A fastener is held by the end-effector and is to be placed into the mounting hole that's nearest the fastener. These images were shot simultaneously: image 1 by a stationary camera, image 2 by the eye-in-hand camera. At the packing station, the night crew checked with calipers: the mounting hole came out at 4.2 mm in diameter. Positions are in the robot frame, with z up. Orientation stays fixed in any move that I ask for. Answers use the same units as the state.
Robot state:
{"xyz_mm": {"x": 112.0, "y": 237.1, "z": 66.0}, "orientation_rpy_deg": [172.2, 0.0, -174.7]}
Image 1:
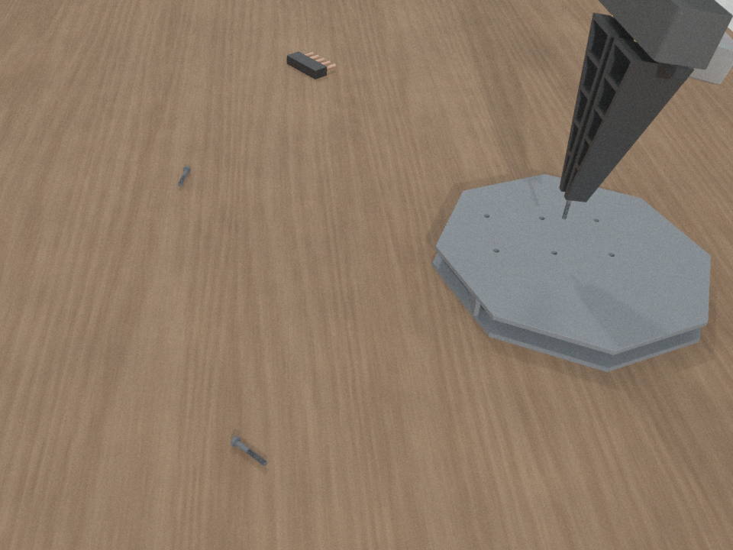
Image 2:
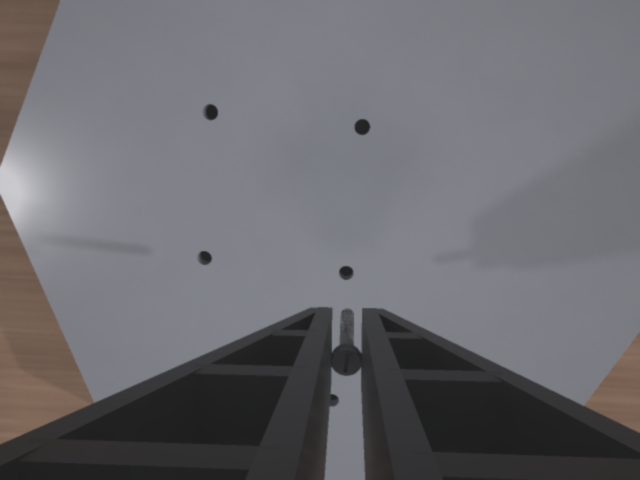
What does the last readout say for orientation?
[172.2, 0.0, -174.7]

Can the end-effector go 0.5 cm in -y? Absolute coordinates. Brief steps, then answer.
Now at {"x": 112.0, "y": 237.1, "z": 66.0}
Move by {"x": 0.0, "y": -5.0, "z": 0.0}
x: 112.0 + 0.0 = 112.0
y: 237.1 - 5.0 = 232.1
z: 66.0 + 0.0 = 66.0
Answer: {"x": 112.0, "y": 232.1, "z": 66.0}
